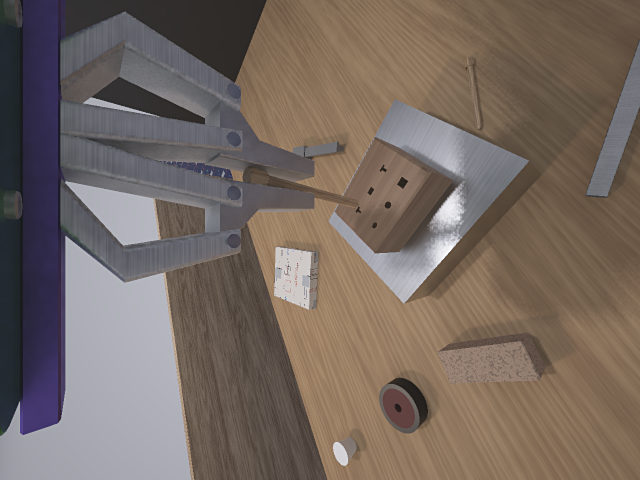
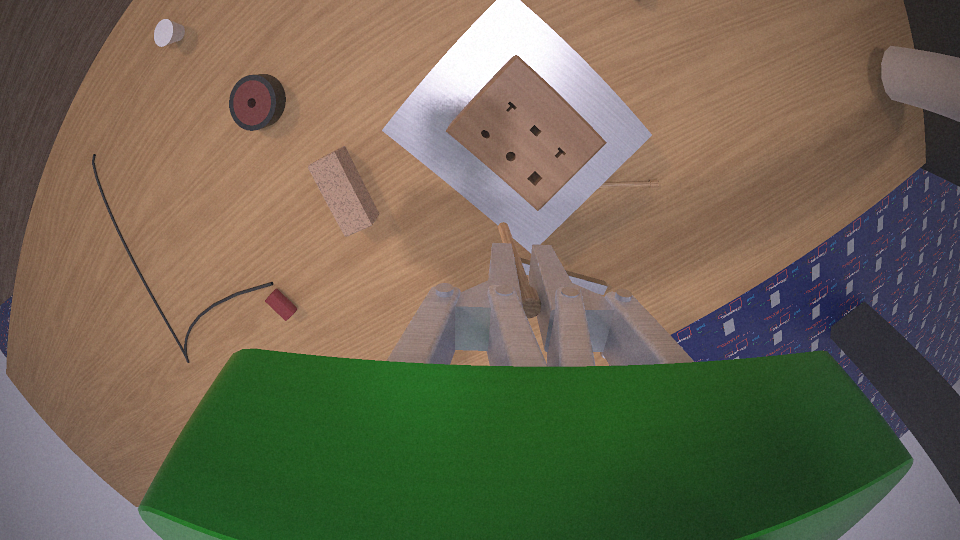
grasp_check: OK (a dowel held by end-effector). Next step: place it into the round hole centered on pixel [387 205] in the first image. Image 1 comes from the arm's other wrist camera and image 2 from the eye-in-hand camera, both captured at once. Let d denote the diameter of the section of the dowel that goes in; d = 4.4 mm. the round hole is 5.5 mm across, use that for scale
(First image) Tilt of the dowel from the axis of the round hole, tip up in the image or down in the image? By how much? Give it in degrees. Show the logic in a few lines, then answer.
Tip at (358,204)
50 mm back along its center line: (279,183)
If it were straight, that would be at (278,192)
The difference has a component of 8.9 px up in the image
At about 2.53 px/mm, that's 8.9 / 2.53 = 3.5 mm
Its rear end leans asin(3.5 / 50) = 4° that way, so its tip points down in the image
Answer: down, 4 degrees
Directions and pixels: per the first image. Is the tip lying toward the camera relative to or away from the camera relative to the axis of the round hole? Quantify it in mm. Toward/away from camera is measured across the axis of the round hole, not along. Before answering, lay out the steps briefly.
The first image: tip at (358,204), round hole at (387,205)
The second image: tip at (502,224), round hole at (510,156)
Let g be the gap along the axis, d the offset away from the first image's camera, and s the offset downward in the first image
s ≈ 2.4 mm
In the first image it looks 15.2 mm out along the axis: 0.55 g + 0.83 d - 0.01 s = 15.2
In the second image it looks 25.9 mm out along the axis: 0.21 g - 0.77 d - 0.6 s = 25.9
Solving: g = 57.6 mm, d = -19.8 mm
Answer: toward, 19.8 mm
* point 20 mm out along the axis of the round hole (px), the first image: (371,202)
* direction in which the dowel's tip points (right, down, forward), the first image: [0.73, 0.07, 0.68]
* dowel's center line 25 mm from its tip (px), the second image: (510,249)
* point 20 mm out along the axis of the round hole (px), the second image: (513,164)
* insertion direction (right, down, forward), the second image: [0.00, -0.47, 0.88]
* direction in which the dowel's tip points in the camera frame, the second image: [-0.07, -0.48, 0.88]
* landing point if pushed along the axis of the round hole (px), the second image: (496,187)
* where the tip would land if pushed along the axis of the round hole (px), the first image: (411,212)
